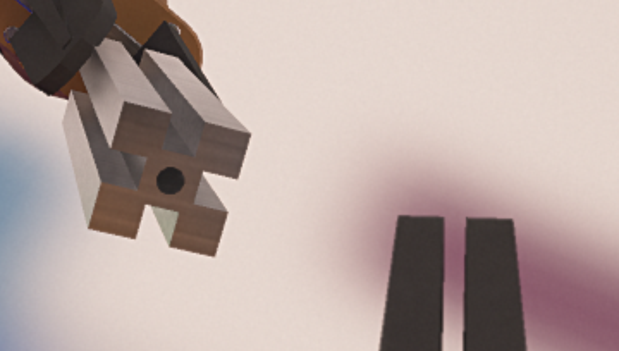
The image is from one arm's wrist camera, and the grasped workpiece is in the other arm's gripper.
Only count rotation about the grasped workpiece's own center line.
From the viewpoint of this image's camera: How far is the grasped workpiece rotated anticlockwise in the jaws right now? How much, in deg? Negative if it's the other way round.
25
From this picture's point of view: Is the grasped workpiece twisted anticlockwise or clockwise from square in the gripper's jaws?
anticlockwise
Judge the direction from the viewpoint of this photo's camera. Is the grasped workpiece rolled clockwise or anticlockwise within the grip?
anticlockwise
